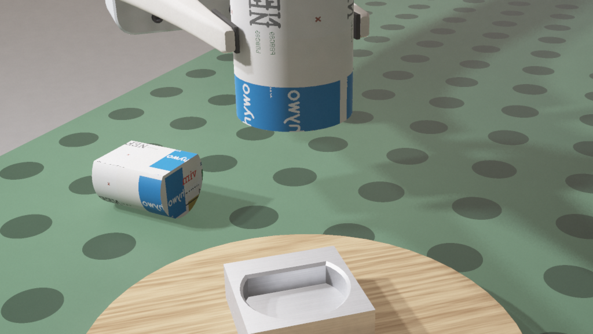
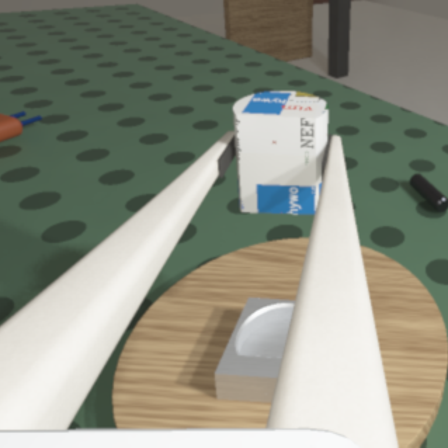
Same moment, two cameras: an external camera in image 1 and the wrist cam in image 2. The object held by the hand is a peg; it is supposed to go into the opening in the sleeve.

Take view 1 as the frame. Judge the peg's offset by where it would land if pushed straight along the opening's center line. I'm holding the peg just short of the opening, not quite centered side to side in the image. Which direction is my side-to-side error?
Rightward.
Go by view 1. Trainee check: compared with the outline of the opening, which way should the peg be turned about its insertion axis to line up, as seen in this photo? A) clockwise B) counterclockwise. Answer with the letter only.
A
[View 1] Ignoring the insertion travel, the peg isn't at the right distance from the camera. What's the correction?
Move it farther from the camera.
